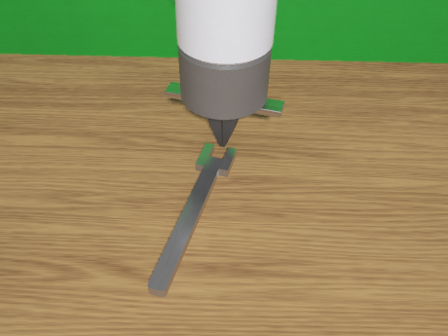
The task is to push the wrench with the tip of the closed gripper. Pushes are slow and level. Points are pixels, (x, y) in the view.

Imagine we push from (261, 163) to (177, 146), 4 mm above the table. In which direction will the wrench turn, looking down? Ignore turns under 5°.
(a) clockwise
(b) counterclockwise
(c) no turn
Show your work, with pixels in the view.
In the view, it goes mostly left.
The center of mass is at (196, 203).
The push's line passes above the center of mass.
Pushing left, above the center of mass, turns it counterclockwise.
Answer: b
